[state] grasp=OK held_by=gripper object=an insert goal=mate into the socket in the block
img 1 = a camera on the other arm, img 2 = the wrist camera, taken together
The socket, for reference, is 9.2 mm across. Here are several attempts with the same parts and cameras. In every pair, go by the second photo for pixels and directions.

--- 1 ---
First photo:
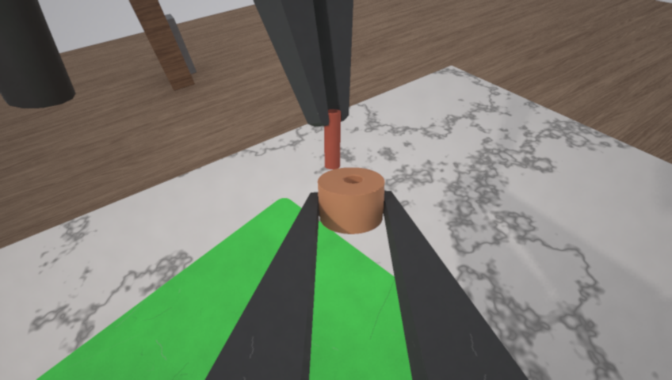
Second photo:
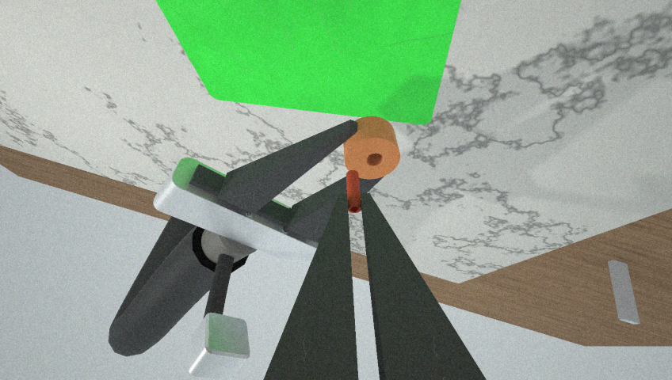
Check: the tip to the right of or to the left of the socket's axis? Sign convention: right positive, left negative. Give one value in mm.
-13.4

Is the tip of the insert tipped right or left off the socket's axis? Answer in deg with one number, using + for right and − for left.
0.5

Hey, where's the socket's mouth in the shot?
(374, 160)

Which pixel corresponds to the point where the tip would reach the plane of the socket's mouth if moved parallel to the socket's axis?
(351, 161)

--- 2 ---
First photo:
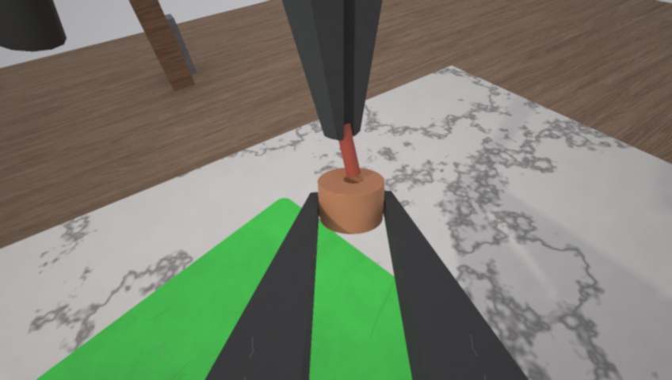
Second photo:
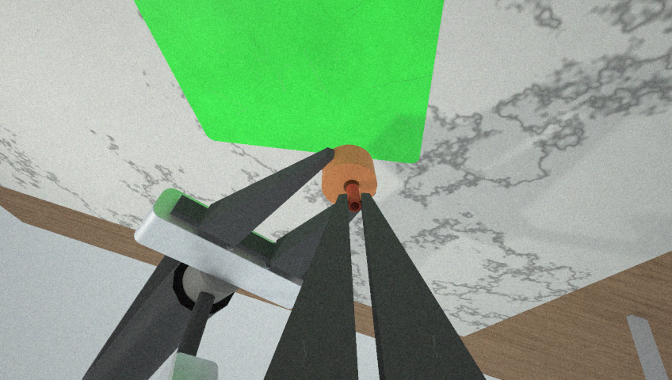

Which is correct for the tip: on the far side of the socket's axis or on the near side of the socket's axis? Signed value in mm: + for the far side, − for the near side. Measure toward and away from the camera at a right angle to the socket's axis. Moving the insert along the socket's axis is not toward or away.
0.1

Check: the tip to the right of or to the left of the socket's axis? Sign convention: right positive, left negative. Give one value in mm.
0.2

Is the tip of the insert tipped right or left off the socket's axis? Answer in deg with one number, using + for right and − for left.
-1.1

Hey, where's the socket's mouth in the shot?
(351, 186)

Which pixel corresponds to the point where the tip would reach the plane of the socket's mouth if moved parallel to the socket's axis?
(352, 186)

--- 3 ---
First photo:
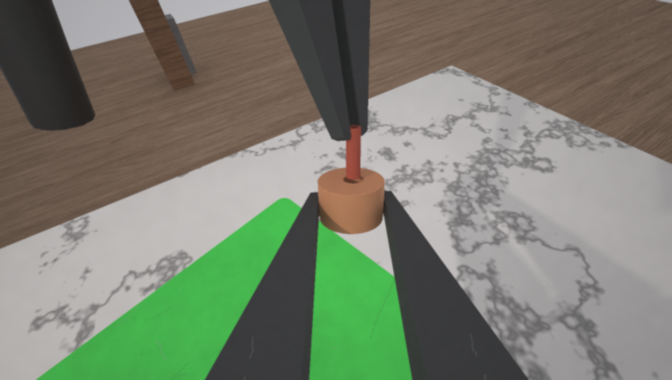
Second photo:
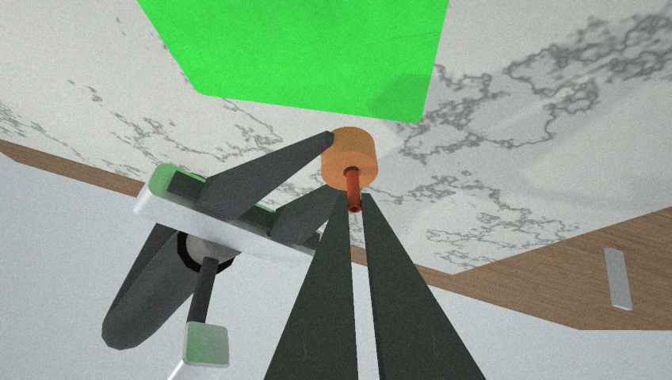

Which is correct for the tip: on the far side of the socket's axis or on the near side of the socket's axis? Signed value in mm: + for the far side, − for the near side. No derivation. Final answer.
0.0

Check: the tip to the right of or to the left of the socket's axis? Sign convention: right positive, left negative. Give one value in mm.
0.0

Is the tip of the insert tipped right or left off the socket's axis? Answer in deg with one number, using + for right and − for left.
0.0

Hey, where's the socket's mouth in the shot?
(352, 172)

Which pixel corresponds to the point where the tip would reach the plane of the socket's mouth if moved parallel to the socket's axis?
(352, 172)
